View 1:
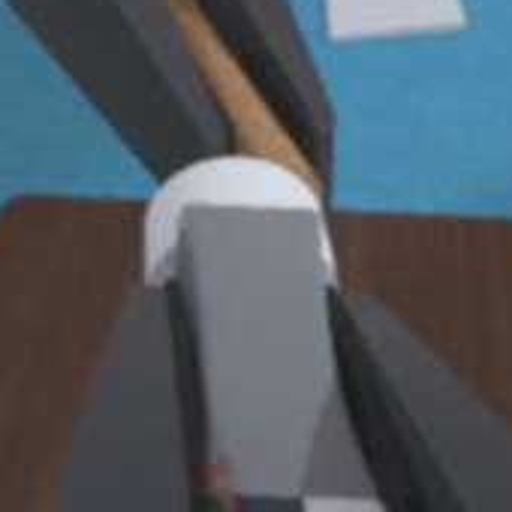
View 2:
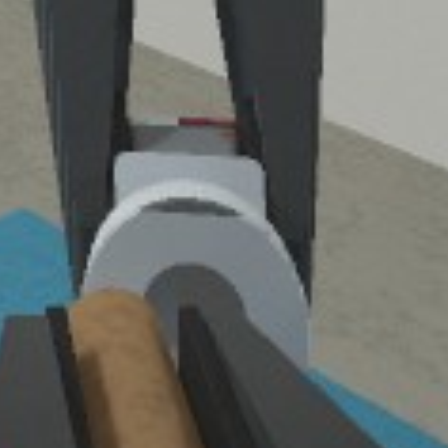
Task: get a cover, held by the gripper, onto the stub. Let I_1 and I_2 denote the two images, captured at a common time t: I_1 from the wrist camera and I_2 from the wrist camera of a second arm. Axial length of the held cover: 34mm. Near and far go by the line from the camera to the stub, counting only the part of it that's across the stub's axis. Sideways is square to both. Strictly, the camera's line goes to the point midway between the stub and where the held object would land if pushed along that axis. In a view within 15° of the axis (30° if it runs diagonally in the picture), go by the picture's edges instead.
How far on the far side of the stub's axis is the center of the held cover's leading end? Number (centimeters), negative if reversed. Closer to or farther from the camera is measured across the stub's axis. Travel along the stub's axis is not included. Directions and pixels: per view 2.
0.23
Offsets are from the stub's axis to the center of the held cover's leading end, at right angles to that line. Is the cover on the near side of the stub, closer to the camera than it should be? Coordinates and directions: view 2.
No
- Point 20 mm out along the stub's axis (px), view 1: (371, 341)
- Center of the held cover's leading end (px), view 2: (193, 321)
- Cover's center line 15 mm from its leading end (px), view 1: (250, 363)
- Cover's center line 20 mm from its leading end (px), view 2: (188, 257)
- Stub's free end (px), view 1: (287, 202)
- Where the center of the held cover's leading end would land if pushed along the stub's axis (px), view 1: (225, 208)
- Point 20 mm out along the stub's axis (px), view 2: (80, 223)
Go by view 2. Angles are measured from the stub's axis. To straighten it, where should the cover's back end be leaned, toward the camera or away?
It should be leaned toward the camera.
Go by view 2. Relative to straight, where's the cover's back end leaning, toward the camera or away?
It's leaning away from the camera.
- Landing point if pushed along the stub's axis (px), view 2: (201, 340)
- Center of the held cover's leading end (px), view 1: (232, 224)
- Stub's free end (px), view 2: (110, 340)
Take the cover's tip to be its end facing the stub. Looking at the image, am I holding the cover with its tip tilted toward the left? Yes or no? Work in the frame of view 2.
Yes
